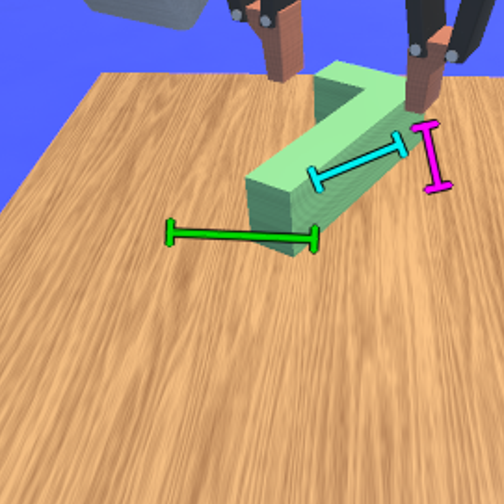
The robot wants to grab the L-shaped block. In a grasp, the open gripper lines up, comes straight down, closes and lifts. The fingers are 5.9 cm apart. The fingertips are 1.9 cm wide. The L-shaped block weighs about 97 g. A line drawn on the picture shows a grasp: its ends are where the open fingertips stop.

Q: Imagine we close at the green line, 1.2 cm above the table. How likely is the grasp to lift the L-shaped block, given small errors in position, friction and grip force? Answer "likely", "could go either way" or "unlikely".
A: unlikely
